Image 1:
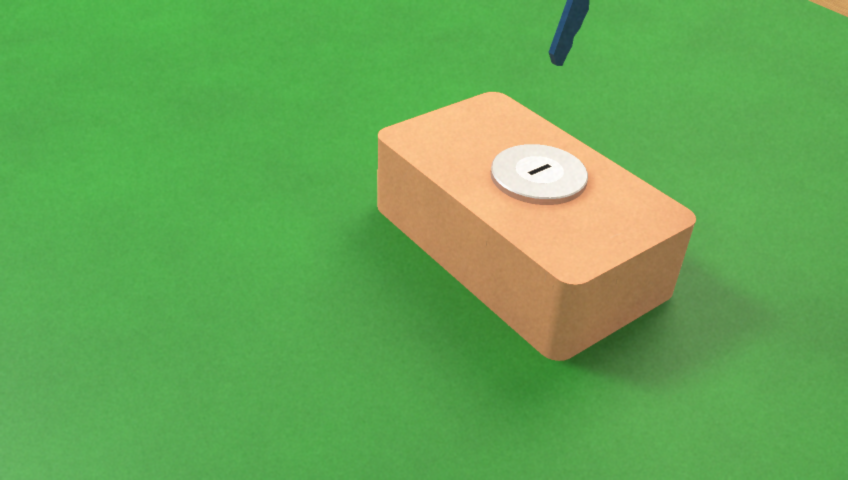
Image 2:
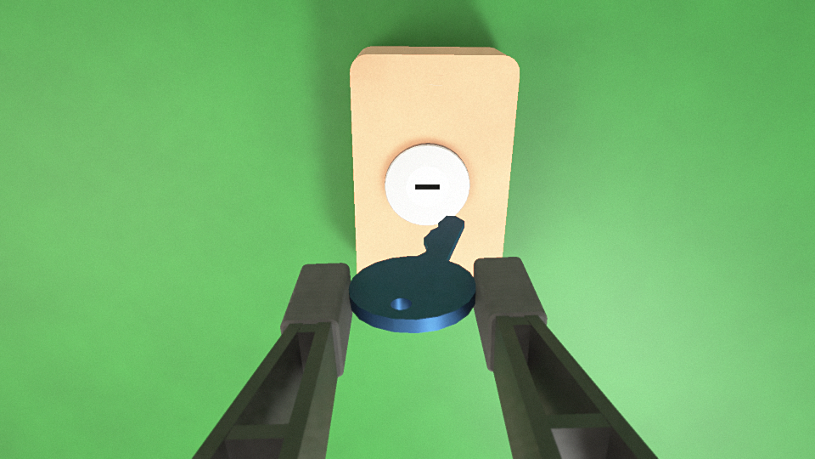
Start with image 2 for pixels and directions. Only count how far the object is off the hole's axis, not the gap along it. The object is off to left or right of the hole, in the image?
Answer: Right
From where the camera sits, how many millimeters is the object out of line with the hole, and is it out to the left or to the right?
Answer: 5.3 mm, to the right
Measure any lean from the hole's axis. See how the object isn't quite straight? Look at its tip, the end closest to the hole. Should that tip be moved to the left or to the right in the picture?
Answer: Left
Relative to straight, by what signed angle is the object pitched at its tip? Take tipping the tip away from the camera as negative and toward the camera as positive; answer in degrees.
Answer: -3.5°
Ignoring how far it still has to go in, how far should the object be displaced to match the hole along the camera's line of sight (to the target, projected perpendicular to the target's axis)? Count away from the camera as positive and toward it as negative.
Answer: +3.5 mm
